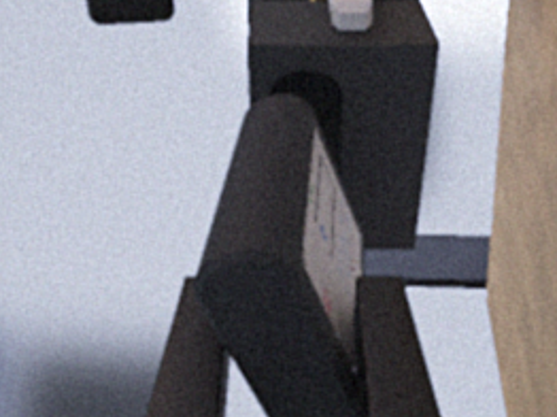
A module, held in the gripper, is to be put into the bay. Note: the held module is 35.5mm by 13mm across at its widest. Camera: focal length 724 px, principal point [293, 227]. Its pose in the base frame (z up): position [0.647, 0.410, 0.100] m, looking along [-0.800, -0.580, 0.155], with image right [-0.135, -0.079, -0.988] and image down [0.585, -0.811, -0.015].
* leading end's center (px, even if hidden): [305, 181]
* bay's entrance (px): [305, 157]
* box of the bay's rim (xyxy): [268, 70, 342, 231]
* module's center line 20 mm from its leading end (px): [298, 242]
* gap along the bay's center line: 13 mm
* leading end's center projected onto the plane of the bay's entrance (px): [304, 147]
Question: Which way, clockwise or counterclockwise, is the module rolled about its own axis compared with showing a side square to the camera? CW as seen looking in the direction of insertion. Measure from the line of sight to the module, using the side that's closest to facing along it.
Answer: counterclockwise
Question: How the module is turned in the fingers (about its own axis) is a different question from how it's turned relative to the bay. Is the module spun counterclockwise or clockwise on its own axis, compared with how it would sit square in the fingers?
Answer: counterclockwise
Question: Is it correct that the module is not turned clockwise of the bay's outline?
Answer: Yes
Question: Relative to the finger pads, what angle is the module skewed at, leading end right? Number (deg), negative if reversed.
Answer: +4
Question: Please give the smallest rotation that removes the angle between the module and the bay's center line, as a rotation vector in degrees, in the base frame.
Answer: [0, 4, -3]
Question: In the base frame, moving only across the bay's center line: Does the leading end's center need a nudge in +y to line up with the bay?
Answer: no
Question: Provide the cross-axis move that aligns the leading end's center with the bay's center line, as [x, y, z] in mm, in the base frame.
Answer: [0.0, -2.3, 0.0]
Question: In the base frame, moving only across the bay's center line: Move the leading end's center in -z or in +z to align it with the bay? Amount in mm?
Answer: 0 mm
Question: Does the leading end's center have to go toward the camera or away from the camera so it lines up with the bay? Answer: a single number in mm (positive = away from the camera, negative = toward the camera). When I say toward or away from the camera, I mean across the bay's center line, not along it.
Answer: +2
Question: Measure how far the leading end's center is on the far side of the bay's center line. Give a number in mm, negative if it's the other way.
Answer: -2
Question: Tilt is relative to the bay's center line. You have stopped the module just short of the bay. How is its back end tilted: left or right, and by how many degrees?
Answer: Left, 4°
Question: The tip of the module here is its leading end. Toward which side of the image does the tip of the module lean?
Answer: Right
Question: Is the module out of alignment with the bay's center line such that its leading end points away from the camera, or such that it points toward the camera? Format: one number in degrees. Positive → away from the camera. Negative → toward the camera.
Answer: +3
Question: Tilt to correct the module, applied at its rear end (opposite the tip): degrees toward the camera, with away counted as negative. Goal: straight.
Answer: -3°
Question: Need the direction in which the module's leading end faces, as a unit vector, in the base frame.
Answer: [-1.00, -0.05, 0.07]
